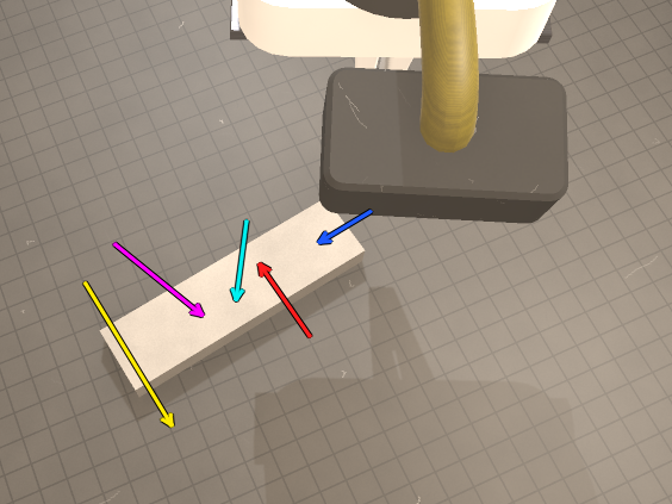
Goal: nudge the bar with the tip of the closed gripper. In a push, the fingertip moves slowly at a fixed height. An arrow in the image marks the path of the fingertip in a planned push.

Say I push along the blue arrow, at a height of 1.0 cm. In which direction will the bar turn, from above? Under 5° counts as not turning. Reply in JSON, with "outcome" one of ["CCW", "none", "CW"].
{"outcome": "none"}
